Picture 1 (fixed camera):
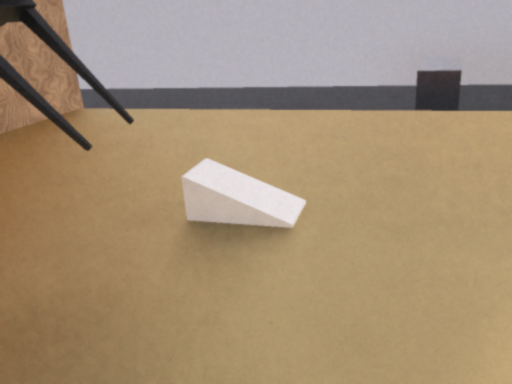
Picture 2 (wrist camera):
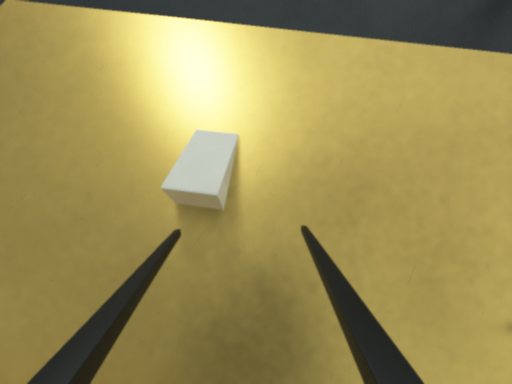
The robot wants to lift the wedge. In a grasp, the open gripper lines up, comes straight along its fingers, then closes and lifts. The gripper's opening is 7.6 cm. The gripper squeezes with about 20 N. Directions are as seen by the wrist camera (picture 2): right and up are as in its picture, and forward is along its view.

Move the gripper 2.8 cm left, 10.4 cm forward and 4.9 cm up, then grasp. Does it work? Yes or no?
No

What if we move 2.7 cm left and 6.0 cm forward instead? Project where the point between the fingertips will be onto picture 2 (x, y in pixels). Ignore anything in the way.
(215, 218)

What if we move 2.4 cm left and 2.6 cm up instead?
(203, 188)
